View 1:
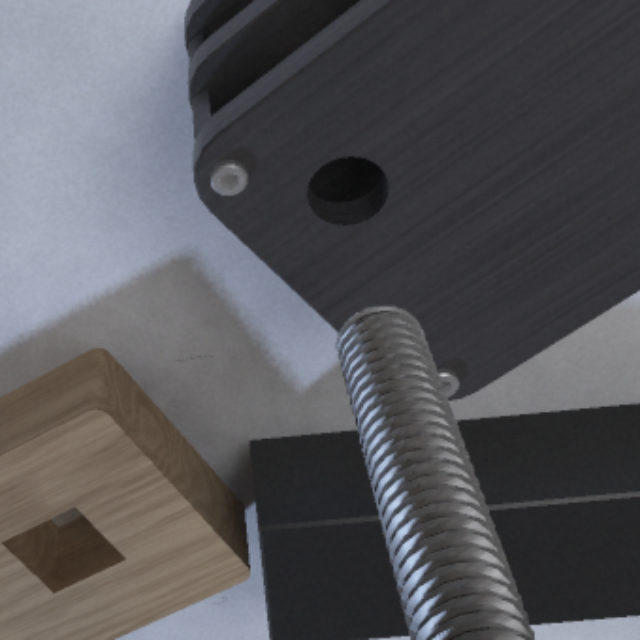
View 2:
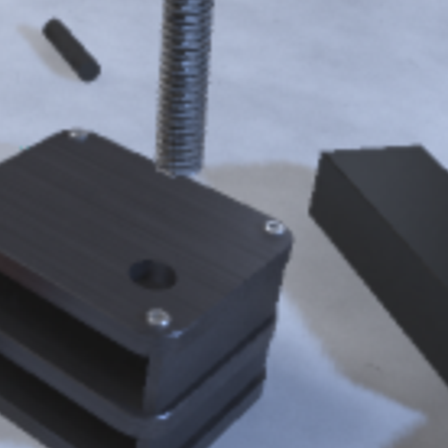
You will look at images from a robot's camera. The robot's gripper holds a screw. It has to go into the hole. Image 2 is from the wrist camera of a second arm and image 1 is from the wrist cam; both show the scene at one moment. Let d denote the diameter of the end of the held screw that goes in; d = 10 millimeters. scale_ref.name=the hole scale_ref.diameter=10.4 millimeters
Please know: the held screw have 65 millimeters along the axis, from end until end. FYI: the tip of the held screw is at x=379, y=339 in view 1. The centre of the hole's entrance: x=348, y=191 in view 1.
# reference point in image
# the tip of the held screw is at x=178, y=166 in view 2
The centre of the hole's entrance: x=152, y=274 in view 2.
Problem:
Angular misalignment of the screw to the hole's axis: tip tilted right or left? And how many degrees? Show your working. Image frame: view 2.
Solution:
Tip at x=178, y=166
30 mm back along its center line: x=186, y=32
If it were straight, that would be at x=198, y=33
The difference has a component of 12.0 px left
At about 5.27 px/mm, that's 12.0 / 5.27 = 2.3 mm
Its rear end leans asin(2.3 / 30) = 4° that way, so its tip points right
Final answer: right, 4°
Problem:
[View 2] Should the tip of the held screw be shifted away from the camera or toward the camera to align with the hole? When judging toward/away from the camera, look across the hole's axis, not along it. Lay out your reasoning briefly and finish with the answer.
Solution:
View 2: tip at x=178, y=166, hole at x=152, y=274
View 1: tip at x=379, y=339, hole at x=348, y=191
Let g be the gap along the axis, d the offset away from view 2's camera, and s the offset to the right in view 2
s ≈ 2.0 mm
In view 2 it looks 22.4 mm out along the axis: 0.81 g + 0.59 d = 22.4
In view 1 it looks -0.5 mm across the axis (right is positive): 0.83 d - 0.56 s = -0.5
Solving: g = 27.1 mm, d = 0.7 mm
Final answer: toward
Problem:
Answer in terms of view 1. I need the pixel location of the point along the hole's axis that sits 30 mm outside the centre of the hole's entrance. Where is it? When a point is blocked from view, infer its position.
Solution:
x=384, y=341
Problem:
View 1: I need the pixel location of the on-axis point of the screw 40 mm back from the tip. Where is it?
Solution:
x=462, y=610
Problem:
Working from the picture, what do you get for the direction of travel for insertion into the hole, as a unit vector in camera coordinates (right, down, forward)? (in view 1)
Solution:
[-0.02, -0.55, 0.83]
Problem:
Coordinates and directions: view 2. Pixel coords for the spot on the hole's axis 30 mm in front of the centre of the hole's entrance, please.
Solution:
x=170, y=154
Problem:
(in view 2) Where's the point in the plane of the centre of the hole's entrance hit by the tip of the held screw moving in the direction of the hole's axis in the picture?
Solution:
x=162, y=274
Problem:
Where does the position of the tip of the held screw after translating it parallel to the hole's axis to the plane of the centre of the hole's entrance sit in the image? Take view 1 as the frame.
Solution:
x=347, y=205
